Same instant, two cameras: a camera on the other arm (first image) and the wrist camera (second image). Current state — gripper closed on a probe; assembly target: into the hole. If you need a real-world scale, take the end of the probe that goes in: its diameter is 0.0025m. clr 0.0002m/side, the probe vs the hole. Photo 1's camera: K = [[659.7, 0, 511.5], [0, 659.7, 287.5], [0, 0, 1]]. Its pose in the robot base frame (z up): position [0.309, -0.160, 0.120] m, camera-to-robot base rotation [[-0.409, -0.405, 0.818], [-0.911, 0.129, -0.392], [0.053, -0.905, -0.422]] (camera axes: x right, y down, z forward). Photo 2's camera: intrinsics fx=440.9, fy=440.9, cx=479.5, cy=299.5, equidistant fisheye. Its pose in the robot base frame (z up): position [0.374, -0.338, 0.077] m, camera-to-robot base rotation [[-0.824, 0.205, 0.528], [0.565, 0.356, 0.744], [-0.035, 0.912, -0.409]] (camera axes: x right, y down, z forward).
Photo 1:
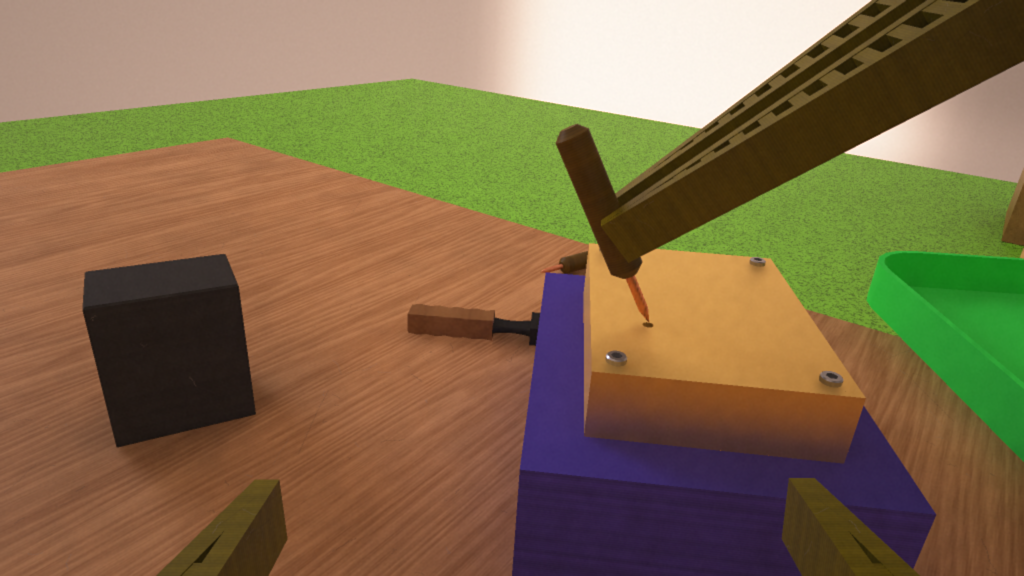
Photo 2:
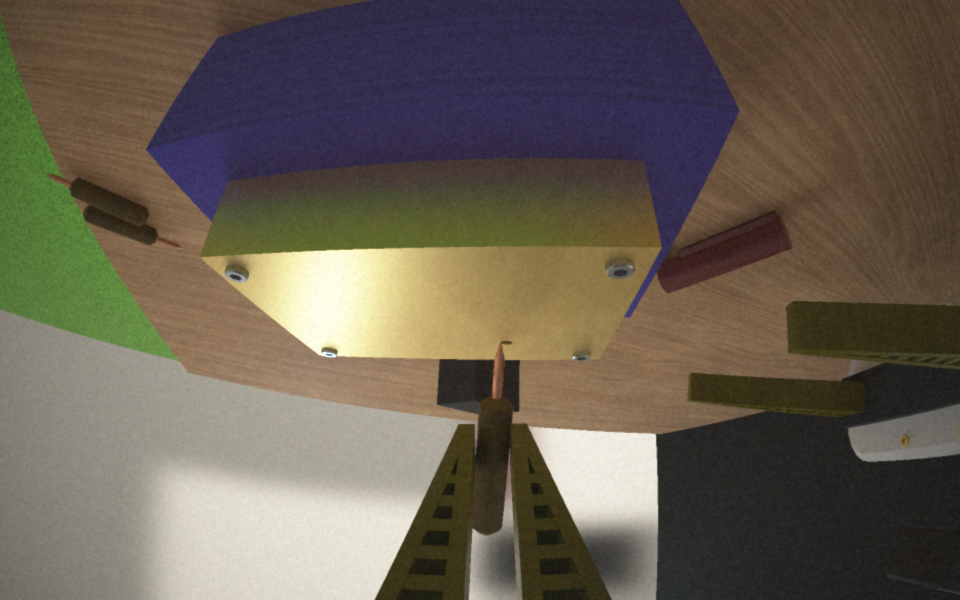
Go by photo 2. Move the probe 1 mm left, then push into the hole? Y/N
No. That move goes the wrong way. Tilt the probe's rear end 3 deg right and 28 deg closer to the camera, pivoting on its tip. Move the probe 1 mm right. Then push it straight in.
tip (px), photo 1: (648, 321)
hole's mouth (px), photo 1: (648, 324)
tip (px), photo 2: (500, 343)
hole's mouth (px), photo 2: (506, 342)
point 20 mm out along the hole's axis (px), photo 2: (505, 427)
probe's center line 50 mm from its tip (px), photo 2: (486, 525)
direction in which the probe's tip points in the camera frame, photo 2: [0.06, -1.00, -0.07]
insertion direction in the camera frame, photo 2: [0.03, -0.91, 0.41]
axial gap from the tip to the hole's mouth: 0 mm
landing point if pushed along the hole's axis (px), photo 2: (500, 342)
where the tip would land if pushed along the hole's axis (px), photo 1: (648, 322)
